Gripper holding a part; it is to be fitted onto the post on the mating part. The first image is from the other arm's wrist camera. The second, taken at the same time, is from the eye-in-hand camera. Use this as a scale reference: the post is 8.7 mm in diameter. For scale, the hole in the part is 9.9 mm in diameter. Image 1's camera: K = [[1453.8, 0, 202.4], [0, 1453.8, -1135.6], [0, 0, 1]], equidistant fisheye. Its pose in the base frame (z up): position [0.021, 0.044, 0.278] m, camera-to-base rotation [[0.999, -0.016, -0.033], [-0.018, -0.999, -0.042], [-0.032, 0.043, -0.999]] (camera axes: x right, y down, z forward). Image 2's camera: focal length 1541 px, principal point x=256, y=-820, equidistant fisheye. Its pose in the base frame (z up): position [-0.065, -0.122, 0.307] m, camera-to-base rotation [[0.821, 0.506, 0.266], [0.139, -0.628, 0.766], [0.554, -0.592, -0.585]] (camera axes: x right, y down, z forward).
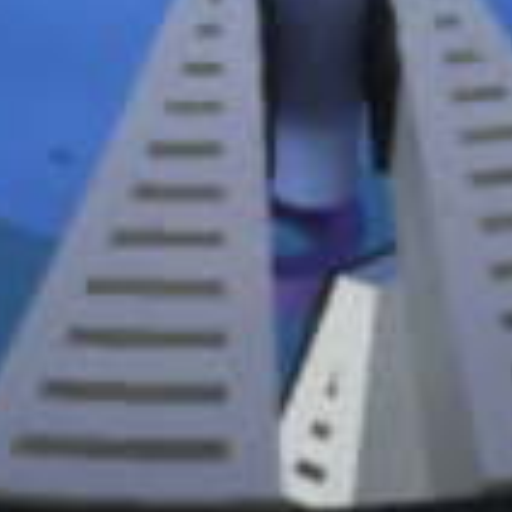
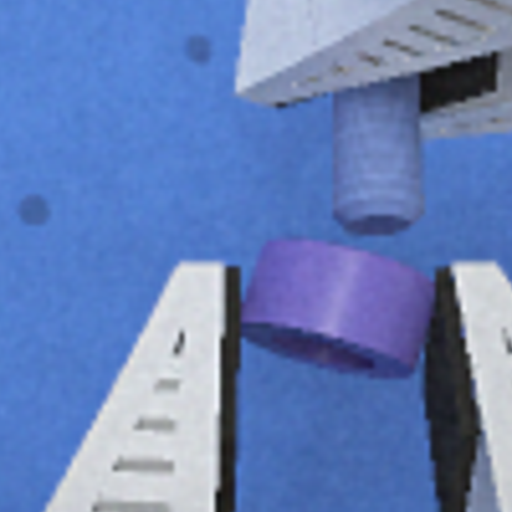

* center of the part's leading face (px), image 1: x=284, y=217
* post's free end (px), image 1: x=313, y=189
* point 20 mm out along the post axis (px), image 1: x=309, y=309
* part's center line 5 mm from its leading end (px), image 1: x=274, y=239
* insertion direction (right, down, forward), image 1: [-0.01, -0.99, 0.16]
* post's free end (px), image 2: x=378, y=225
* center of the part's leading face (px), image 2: x=350, y=269
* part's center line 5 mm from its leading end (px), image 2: x=334, y=316
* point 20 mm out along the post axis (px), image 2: x=381, y=417
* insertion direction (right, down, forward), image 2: [0.03, -0.50, 0.87]
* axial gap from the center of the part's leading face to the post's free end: 5.0 mm
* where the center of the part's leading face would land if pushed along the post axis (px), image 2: x=349, y=222
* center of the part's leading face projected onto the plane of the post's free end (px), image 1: x=284, y=185

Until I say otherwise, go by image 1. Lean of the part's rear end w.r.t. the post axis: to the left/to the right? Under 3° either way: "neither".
left

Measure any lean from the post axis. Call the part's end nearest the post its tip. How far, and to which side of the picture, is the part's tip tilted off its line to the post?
11° to the right

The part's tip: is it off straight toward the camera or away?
Toward, by 13°.

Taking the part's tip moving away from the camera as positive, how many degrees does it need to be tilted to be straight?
13°
